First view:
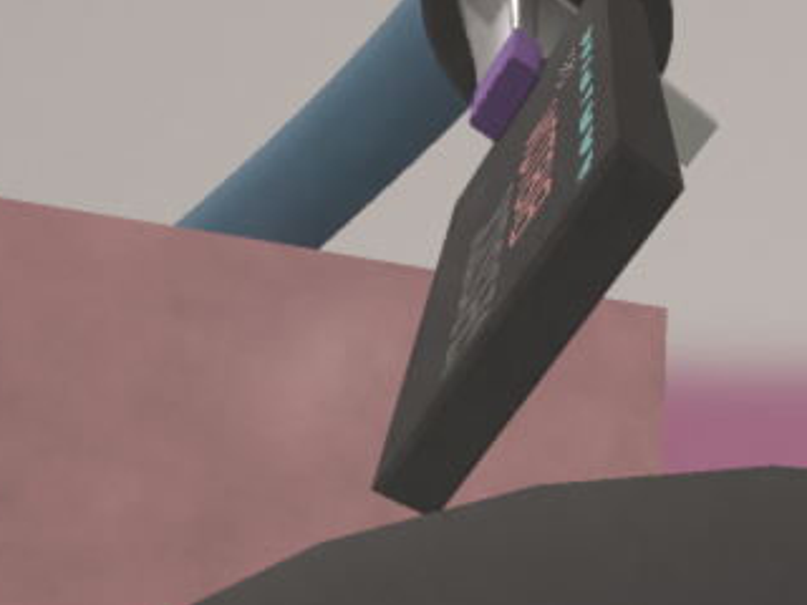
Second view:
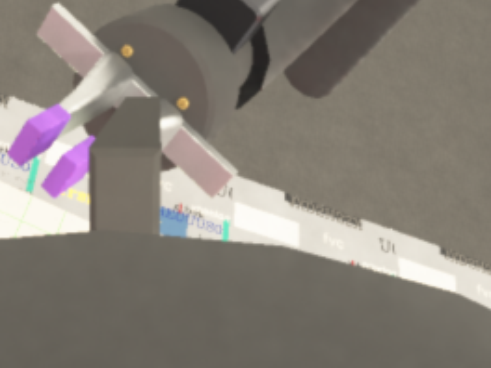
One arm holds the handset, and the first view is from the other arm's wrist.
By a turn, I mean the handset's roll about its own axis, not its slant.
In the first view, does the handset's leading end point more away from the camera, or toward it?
toward
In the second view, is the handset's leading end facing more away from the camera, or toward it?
away
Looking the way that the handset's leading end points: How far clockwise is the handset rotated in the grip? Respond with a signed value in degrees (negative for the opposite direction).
-0.1
